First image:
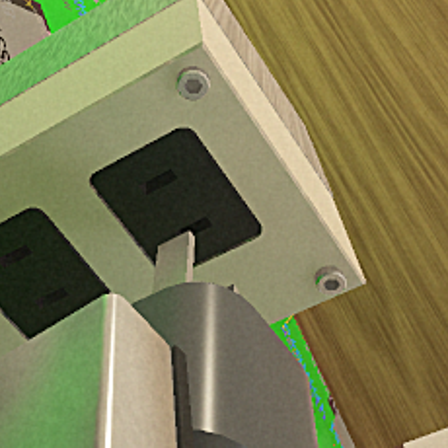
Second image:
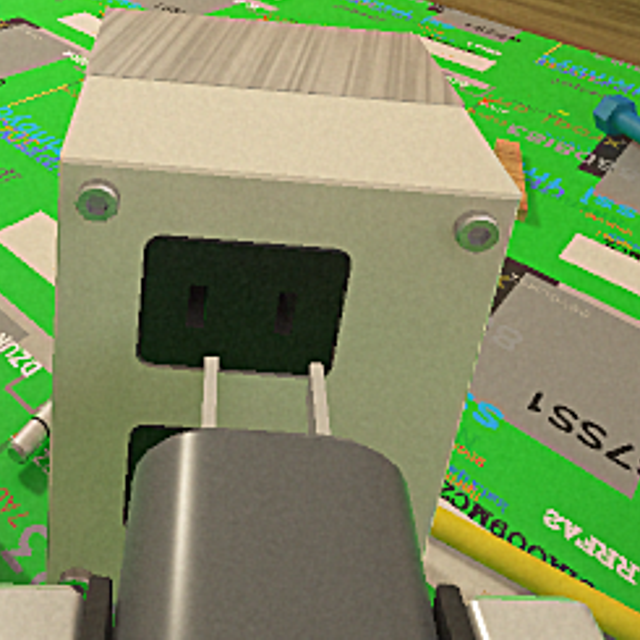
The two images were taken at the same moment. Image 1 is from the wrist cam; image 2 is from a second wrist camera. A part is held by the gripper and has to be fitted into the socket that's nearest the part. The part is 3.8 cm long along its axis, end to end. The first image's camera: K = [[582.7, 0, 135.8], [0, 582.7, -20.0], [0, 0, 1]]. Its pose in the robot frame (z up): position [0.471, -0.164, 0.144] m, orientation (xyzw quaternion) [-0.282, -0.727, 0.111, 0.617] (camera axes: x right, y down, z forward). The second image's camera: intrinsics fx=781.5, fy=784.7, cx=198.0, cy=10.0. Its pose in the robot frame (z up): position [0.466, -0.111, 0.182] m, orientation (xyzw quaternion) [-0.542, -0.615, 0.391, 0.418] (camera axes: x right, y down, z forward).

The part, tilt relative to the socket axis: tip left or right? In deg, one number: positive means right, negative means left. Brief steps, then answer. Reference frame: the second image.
Tip at (262, 376)
20 mm back along its center line: (266, 543)
If it were straight, that would be at (276, 534)
The difference has a component of 11.0 px left
At about 10.02 px/mm, that's 11.0 / 10.02 = 1.1 mm
Its rear end leans asin(1.1 / 20) = 3° that way, so its tip points right
Answer: 3
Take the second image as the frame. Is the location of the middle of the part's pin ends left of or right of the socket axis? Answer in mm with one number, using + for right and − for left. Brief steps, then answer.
Tip at (262, 376), socket at (241, 310)
Gap along the axis ≈ 15.0 mm
Pushed straight in, it lands at (254, 293)
Its miss has a component of 14.9 px right
Scale that way ≈ 7.03 px/mm
Offset = 14.9 / 7.03 = 2.1 mm
Answer: 2.1
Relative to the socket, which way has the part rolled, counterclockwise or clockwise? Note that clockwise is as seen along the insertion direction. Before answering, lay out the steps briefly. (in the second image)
Across its tip, its midline runs from (205, 372) to (320, 380)
Matched to the socket, that would run from (205, 370) to (319, 382)
So it's rolled about 3° counterclockwise
Answer: counterclockwise
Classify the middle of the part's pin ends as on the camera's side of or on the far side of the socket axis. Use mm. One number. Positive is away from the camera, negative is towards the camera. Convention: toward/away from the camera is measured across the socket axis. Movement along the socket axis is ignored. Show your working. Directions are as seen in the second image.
The second image: tip at (262, 376), socket at (241, 310)
The first image: tip at (198, 266), socket at (176, 206)
Let g be the gap along the axis, d the offset away from the second image's camera, and s the offset to the right in the second image
s ≈ 2.1 mm
In the second image it looks 7.7 mm out along the axis: 0.66 g + 0.75 d - 0.01 s = 7.7
In the first image it looks 3.5 mm across the axis (right is positive): -0.75 d + 0.66 s = 3.5
Solving: g = 14.9 mm, d = -2.8 mm
Answer: -2.8
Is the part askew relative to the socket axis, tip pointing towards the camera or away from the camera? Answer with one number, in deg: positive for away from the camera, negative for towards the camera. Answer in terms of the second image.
-4
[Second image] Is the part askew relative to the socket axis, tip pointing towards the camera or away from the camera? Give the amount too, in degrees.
towards, 4°
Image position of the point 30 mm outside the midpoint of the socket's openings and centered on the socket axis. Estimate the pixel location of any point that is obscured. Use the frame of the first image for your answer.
(179, 349)
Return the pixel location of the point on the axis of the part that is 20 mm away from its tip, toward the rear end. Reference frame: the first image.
(193, 382)
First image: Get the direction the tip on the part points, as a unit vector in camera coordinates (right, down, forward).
[0.14, -0.33, 0.94]
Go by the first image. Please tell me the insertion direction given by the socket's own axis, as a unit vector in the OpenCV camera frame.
[0.05, -0.32, 0.95]
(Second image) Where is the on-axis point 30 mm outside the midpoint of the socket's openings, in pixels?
(254, 508)
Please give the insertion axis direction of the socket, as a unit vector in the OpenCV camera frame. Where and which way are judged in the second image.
[0.01, -0.34, 0.94]
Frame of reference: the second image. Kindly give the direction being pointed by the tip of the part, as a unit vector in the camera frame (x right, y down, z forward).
[0.05, -0.41, 0.91]
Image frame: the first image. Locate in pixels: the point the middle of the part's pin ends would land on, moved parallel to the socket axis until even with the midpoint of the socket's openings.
(194, 204)
